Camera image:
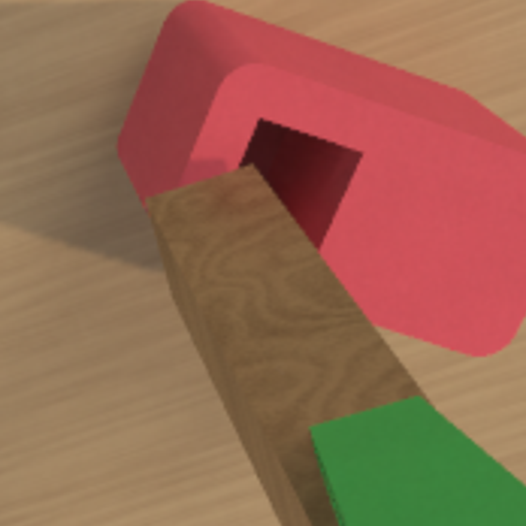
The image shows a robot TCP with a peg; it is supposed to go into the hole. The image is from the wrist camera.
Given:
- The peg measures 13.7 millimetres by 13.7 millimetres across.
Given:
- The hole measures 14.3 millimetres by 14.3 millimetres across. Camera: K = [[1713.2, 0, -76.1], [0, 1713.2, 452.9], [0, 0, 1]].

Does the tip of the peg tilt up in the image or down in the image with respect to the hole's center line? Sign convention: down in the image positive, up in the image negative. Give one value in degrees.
0
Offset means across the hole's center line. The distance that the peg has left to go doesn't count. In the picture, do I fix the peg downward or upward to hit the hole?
Fix it upward in the picture.
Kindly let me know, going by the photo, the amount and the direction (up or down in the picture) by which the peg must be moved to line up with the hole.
Up, 5 mm
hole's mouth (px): [288, 188]
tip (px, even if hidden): [210, 230]
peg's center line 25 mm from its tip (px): [252, 299]
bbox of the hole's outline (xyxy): [214, 117, 363, 256]
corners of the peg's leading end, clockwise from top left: [151, 200], [246, 170], [268, 258], [175, 287]
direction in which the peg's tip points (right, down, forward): [-0.04, -0.43, 0.90]
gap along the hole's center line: 2 mm
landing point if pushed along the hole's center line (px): [207, 224]
